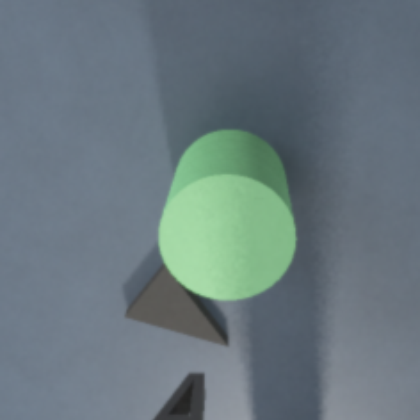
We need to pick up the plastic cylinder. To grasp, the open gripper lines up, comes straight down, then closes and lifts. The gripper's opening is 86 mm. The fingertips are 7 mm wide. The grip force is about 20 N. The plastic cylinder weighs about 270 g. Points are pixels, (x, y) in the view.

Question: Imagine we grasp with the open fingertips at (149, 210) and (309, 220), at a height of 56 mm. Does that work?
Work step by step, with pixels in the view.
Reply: Way in: clear.
The fingers overlap it by 27 mm from their tips.
Width at the pads: 67 mm
Once gripped, the pads press on it head-on.
Weight: about 270 g
Center of mass: (228, 209), 3 mm horizontally from the middle of where it's gripped
The pads can hold that.
Answer: Yes.
